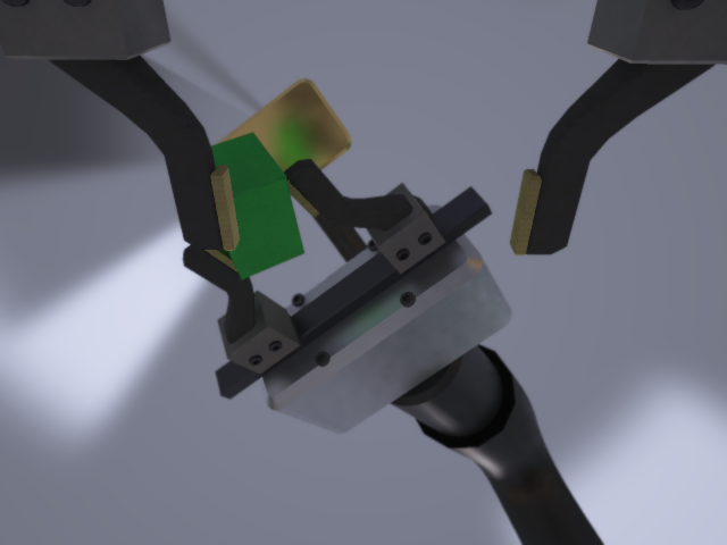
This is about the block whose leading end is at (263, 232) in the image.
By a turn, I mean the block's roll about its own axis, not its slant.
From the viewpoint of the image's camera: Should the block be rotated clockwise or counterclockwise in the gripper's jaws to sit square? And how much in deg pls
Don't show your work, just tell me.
Counterclockwise, 25°
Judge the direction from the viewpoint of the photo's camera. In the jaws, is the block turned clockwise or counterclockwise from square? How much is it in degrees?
Clockwise, 25°
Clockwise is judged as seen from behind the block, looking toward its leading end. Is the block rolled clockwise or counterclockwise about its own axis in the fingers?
Counterclockwise
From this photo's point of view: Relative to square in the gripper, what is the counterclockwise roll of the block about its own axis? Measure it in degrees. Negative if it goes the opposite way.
-25
